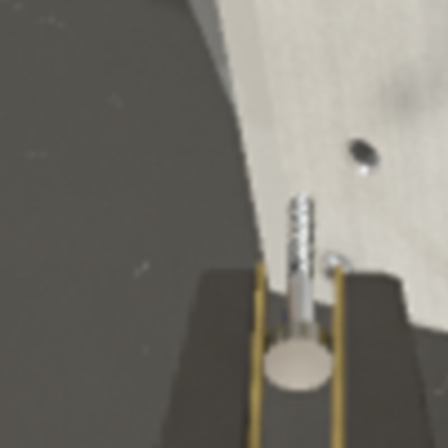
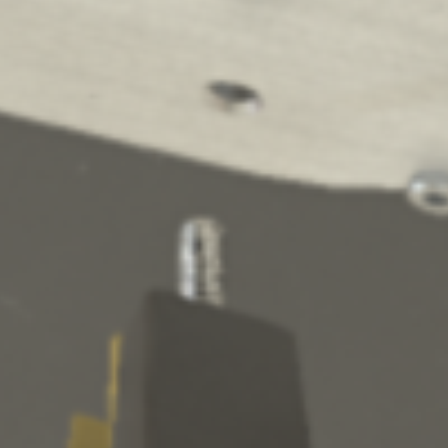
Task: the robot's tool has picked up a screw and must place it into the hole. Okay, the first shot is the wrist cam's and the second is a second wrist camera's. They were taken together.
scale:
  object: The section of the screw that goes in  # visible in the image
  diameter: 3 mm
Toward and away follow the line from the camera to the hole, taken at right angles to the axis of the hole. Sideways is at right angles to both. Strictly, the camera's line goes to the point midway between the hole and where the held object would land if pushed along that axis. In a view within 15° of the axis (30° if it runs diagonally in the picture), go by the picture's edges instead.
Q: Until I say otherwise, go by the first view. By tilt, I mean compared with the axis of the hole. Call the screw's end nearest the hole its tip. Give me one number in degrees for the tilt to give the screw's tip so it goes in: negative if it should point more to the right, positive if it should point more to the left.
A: -24°
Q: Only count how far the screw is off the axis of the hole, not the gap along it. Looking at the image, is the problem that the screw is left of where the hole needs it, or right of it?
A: It's left of it.
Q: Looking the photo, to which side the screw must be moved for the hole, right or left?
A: Right
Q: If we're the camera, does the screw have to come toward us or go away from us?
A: toward us
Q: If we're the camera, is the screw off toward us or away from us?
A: away from us
